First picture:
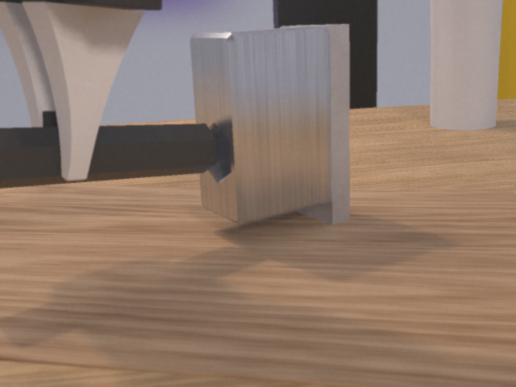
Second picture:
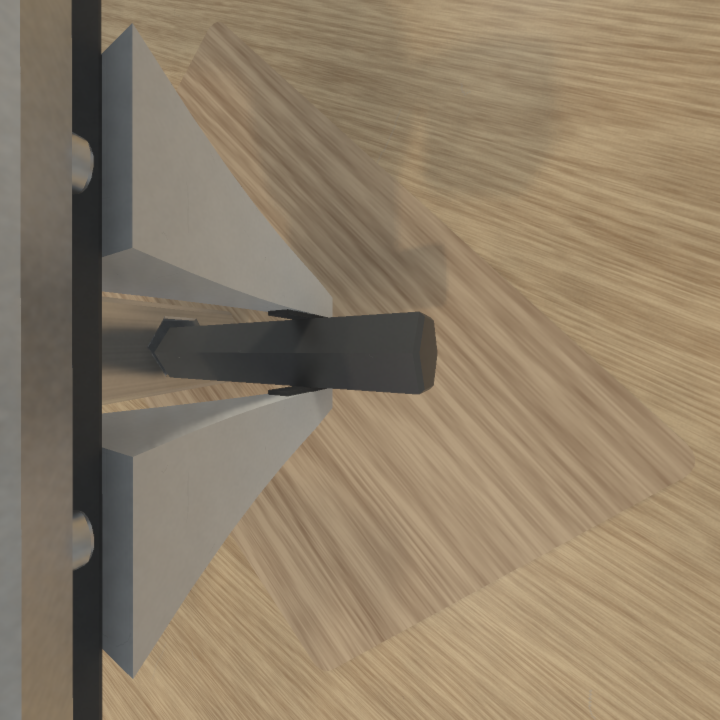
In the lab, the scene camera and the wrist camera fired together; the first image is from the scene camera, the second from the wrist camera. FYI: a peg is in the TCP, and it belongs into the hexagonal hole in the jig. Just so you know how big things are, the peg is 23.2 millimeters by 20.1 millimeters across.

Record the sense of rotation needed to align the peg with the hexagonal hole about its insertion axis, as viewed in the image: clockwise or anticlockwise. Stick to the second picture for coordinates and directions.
anticlockwise
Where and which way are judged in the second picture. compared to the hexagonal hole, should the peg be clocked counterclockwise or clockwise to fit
counterclockwise
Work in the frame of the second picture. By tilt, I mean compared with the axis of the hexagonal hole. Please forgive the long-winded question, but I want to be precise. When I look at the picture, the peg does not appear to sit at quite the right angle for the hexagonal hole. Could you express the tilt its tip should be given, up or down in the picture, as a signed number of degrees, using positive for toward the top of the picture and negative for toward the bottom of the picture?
+2°
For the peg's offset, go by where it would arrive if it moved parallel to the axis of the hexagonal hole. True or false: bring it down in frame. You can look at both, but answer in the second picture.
False
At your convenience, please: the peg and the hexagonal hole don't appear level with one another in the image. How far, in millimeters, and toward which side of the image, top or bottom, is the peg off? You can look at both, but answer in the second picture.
Toward the bottom, 2.6 mm
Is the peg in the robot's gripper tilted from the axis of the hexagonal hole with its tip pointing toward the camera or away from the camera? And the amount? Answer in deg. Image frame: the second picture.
7° away
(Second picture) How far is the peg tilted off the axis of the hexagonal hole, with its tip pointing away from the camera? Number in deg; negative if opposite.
7
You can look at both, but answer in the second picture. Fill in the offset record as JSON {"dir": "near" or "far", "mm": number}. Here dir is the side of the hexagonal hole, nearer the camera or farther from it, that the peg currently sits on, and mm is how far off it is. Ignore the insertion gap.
{"dir": "near", "mm": 2.4}
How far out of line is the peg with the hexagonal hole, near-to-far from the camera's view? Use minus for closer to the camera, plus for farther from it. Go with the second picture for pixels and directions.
-2.4 mm
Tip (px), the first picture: (206, 148)
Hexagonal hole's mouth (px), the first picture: (216, 153)
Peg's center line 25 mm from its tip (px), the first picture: (157, 150)
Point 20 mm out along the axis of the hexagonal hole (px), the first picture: (177, 160)
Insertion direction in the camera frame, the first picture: [0.83, -0.19, 0.53]
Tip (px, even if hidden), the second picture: (182, 352)
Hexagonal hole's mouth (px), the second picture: (182, 346)
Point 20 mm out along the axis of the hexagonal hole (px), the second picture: (217, 347)
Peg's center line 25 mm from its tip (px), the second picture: (222, 352)
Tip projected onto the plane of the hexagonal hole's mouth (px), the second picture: (176, 352)
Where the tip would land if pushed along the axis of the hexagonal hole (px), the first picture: (213, 147)
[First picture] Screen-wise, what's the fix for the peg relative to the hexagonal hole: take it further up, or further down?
Take it further down on the screen.
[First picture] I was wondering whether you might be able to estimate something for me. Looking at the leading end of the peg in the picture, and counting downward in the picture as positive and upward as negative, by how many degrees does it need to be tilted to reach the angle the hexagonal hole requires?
-6°
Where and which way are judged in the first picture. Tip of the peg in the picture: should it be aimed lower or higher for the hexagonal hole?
higher
